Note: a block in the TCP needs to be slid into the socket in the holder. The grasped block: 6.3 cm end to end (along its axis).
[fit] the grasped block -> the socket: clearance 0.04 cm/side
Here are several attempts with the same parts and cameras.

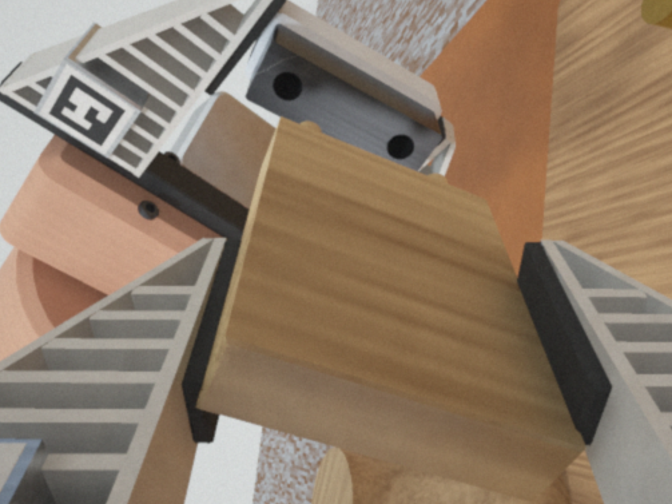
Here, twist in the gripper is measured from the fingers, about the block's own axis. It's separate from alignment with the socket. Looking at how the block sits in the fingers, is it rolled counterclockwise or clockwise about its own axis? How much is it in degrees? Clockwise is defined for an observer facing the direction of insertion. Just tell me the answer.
23 degrees clockwise
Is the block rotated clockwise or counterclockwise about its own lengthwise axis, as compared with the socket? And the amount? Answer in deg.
7 degrees counterclockwise
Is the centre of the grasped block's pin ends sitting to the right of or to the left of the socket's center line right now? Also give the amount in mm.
4.7 mm right
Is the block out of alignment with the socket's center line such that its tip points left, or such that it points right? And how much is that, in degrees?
0 degrees
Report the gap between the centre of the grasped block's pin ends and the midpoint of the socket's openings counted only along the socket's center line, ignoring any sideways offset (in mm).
11.5

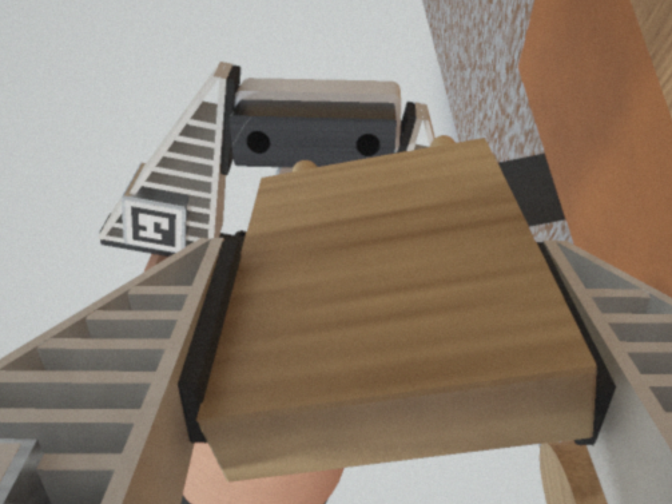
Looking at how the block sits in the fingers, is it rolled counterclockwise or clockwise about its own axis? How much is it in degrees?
11 degrees counterclockwise
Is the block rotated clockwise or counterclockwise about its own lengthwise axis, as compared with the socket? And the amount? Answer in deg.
11 degrees counterclockwise
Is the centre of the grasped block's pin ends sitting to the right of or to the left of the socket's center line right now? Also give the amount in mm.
12.5 mm right
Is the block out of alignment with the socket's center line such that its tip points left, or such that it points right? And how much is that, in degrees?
2 degrees left
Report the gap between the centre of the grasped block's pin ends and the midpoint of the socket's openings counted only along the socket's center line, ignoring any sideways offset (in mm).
27.6

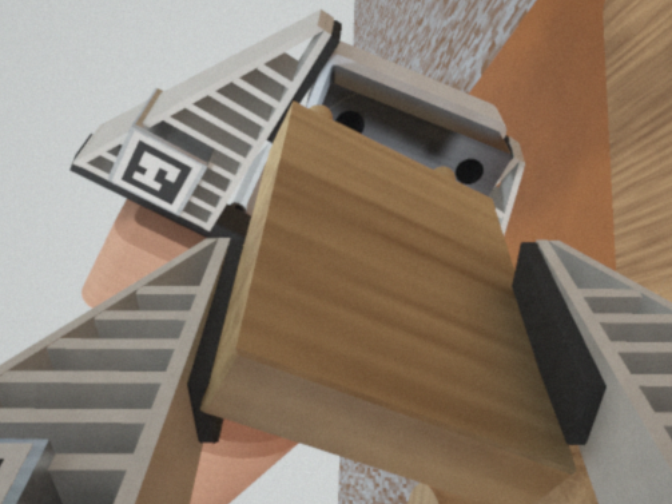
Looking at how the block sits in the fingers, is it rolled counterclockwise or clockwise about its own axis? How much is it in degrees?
27 degrees clockwise
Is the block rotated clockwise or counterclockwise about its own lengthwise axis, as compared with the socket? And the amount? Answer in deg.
5 degrees clockwise
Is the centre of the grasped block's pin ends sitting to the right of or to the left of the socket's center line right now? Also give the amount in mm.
5.2 mm left
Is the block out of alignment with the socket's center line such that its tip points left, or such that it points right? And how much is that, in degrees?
1 degree right
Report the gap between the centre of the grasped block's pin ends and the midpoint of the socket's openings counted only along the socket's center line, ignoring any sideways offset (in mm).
5.9

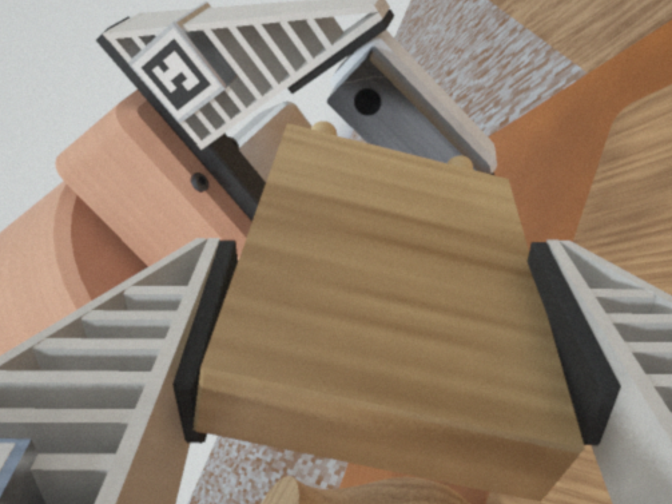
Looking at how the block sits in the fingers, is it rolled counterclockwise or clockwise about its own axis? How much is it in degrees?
13 degrees clockwise
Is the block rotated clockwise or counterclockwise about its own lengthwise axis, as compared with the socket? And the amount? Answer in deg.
29 degrees counterclockwise
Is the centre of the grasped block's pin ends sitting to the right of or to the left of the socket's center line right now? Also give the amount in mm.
3.4 mm left
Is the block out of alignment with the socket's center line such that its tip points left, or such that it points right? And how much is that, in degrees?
5 degrees left
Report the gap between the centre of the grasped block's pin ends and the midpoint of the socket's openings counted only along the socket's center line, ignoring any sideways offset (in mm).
16.0

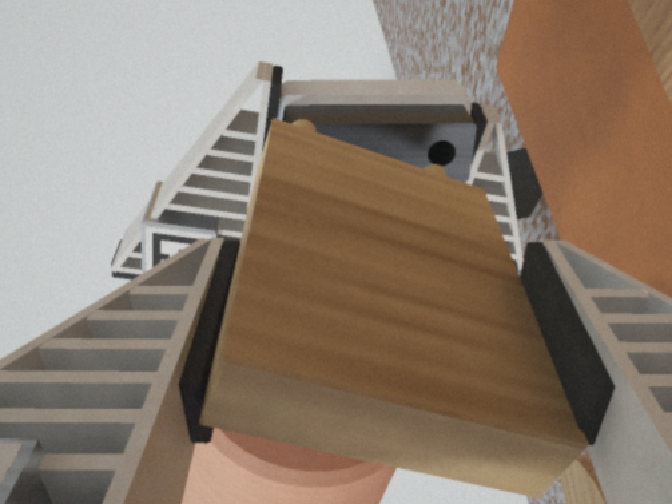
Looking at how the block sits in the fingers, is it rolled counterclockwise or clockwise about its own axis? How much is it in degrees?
20 degrees clockwise
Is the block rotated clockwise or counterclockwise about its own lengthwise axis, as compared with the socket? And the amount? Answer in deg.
20 degrees clockwise
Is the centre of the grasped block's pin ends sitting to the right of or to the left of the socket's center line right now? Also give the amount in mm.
1.6 mm left
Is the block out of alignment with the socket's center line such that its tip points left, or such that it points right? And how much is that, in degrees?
1 degree right
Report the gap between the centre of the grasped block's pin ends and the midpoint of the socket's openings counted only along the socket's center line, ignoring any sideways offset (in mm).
8.7

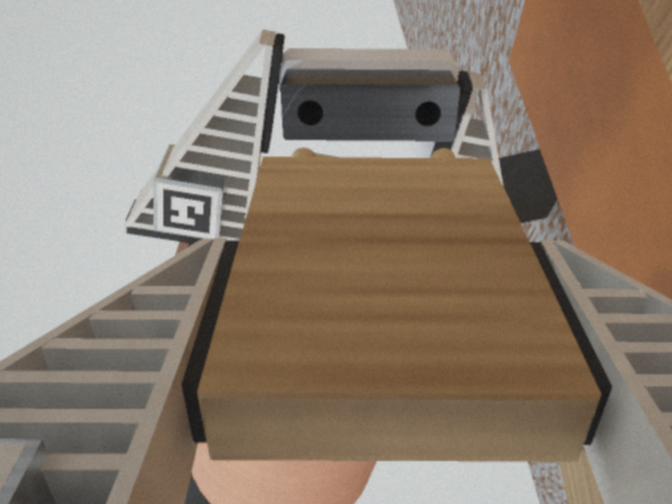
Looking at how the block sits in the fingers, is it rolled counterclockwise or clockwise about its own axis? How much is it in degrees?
0 degrees
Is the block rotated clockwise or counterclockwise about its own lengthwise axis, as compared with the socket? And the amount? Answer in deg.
0 degrees
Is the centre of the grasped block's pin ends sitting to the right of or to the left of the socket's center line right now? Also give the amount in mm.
0.0 mm
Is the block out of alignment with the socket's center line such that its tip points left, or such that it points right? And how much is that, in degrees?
0 degrees
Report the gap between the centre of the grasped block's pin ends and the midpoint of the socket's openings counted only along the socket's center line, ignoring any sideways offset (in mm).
23.4

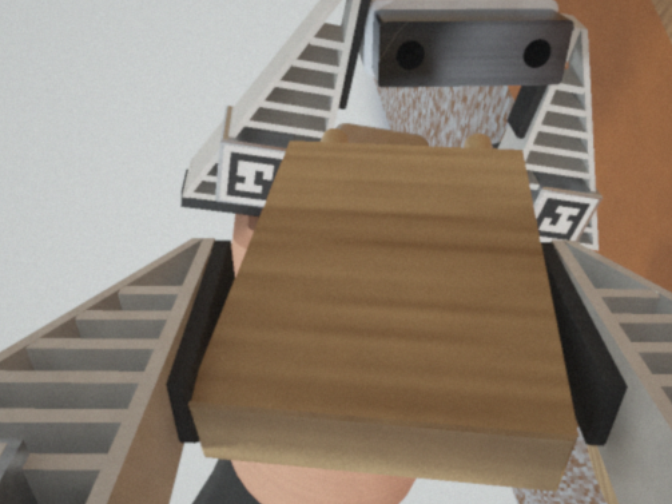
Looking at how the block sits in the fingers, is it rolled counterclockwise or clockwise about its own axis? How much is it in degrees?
2 degrees counterclockwise
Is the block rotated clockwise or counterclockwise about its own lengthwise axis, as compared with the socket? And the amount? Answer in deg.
2 degrees counterclockwise
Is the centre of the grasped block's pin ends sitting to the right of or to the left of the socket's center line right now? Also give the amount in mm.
15.9 mm left
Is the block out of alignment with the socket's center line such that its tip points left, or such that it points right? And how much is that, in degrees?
11 degrees right
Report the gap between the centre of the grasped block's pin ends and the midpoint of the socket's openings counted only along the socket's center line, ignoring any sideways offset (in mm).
18.4

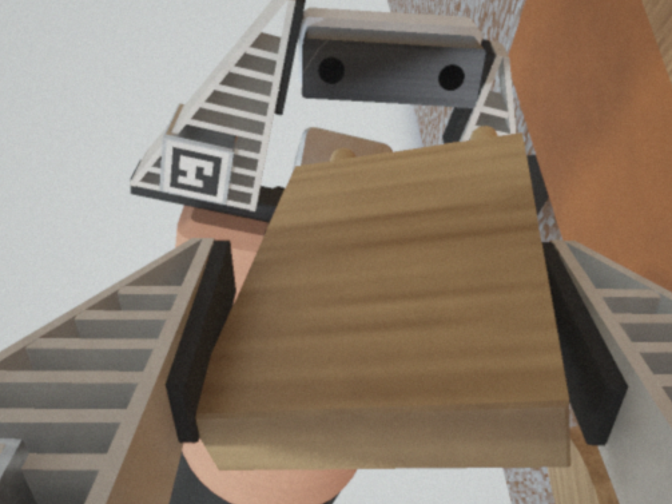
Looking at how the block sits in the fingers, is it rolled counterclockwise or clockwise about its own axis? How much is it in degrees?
14 degrees counterclockwise
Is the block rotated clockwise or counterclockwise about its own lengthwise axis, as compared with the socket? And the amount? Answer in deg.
17 degrees counterclockwise
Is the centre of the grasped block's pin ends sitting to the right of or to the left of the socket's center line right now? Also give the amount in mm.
0.9 mm right
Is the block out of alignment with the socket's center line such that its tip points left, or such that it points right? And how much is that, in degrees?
9 degrees right
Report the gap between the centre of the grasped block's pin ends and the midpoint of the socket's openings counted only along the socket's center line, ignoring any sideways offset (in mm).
25.9
